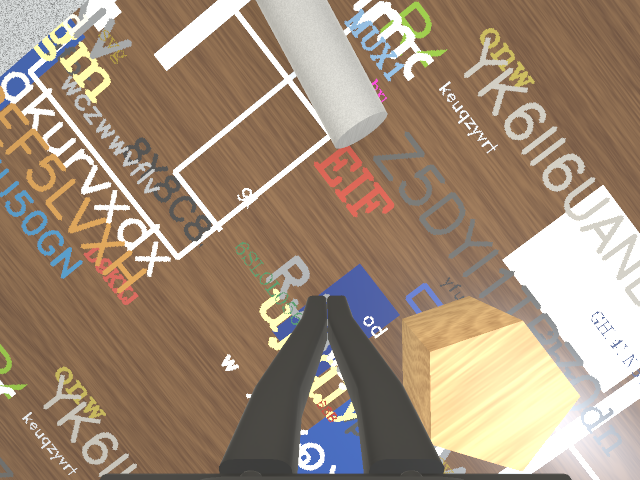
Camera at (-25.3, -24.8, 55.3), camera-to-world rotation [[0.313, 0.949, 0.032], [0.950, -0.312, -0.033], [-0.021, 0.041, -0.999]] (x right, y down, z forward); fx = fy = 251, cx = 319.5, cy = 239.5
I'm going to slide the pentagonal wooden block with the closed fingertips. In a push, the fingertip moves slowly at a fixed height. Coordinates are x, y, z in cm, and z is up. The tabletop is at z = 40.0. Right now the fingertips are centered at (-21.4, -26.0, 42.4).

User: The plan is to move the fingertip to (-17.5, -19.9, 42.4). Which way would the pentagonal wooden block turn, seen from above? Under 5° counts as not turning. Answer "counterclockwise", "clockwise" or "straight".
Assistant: clockwise

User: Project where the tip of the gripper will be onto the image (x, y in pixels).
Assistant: (462, 342)

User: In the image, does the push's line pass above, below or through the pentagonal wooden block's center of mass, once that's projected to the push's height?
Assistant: Above it

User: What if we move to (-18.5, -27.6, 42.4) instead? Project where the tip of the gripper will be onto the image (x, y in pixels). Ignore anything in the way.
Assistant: (314, 369)

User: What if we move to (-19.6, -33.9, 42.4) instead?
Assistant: (196, 384)

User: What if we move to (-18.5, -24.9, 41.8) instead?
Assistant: (362, 347)
